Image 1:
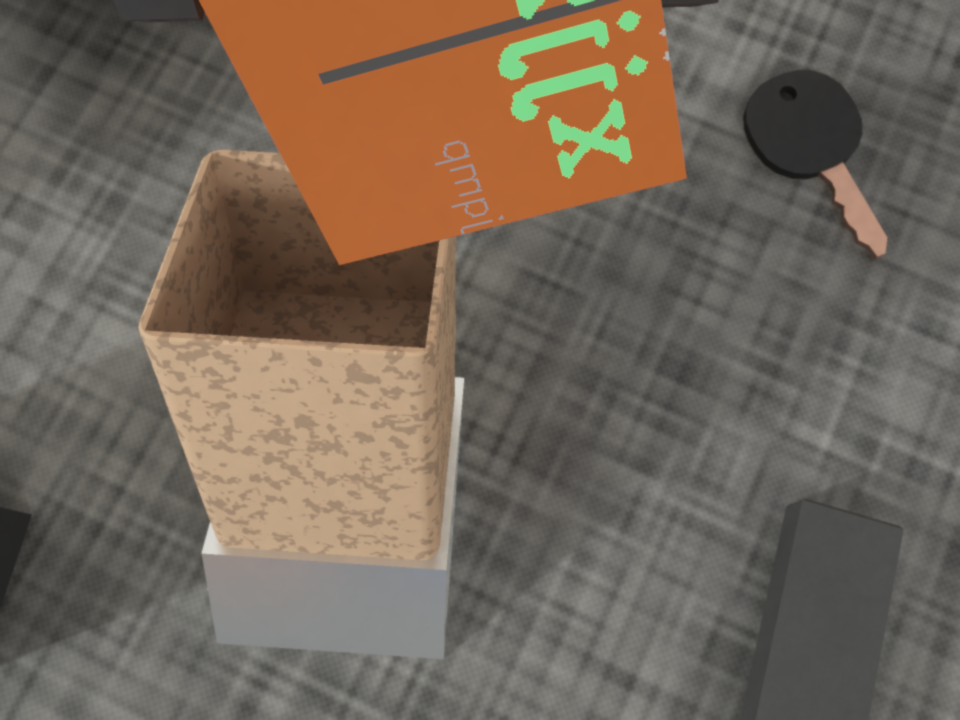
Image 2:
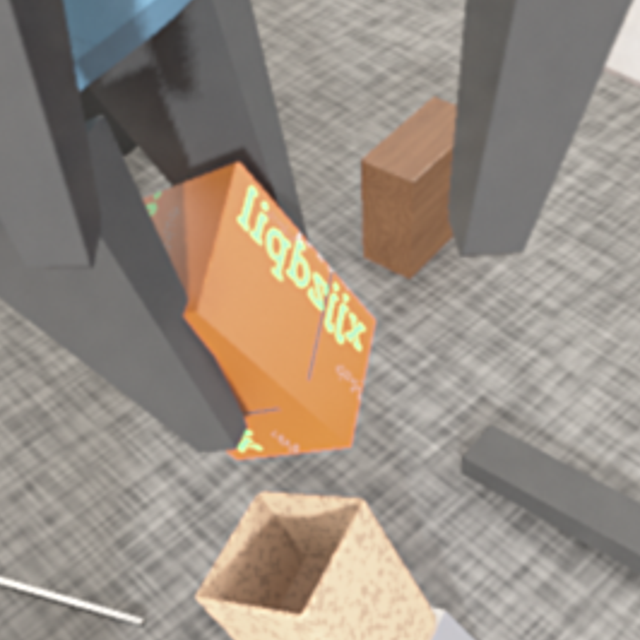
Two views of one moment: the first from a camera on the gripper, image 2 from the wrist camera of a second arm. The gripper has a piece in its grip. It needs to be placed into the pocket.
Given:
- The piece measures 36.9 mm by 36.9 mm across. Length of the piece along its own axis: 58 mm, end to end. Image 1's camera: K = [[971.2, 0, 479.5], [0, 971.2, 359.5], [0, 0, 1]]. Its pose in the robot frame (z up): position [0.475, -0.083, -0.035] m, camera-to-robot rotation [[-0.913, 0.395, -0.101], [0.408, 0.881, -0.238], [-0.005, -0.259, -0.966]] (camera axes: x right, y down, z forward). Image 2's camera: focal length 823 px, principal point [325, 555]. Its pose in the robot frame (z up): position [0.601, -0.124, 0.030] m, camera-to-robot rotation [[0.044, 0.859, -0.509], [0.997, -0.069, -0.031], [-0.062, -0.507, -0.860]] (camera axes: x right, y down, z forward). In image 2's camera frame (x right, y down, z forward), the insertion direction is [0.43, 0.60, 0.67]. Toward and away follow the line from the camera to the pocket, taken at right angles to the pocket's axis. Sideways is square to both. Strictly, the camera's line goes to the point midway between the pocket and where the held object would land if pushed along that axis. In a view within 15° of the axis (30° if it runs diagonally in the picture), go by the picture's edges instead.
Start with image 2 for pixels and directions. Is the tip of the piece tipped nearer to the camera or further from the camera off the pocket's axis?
further
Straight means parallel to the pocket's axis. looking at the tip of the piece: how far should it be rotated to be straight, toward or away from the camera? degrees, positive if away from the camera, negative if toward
-11°
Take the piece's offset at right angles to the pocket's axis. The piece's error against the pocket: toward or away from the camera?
Away
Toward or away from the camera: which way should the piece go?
Toward the camera
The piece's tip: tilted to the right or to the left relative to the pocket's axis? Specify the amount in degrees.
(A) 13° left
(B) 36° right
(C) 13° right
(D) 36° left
C
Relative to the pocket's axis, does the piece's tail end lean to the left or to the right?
left
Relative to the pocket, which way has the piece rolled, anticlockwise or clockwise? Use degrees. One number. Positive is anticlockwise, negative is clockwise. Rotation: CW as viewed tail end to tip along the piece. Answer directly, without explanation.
7
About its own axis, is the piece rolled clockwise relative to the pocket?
no
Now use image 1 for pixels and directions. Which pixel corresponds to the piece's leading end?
[496, 120]
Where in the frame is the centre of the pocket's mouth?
[309, 241]
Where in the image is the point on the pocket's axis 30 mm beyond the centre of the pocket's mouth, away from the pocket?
[283, 72]
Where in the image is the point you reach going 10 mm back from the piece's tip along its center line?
[472, 45]
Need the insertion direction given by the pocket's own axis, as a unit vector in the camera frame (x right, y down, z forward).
[-0.02, 0.64, 0.77]
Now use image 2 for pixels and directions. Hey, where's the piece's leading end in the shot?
[305, 392]
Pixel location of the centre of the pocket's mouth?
[278, 549]
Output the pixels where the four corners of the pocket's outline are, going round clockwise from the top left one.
[259, 494], [362, 501], [301, 615], [197, 596]
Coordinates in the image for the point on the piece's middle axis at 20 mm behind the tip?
[260, 352]
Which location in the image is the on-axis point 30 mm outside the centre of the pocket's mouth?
[225, 481]
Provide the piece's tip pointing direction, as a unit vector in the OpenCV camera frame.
[0.54, 0.35, 0.77]
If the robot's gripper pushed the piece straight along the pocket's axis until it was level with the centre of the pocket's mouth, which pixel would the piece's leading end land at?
[358, 479]
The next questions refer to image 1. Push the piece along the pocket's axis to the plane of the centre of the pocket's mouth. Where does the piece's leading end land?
[487, 322]
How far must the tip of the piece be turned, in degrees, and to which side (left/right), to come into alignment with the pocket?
17 degrees, left
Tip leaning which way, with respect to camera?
Toward the camera.
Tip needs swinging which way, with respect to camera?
Away from the camera.
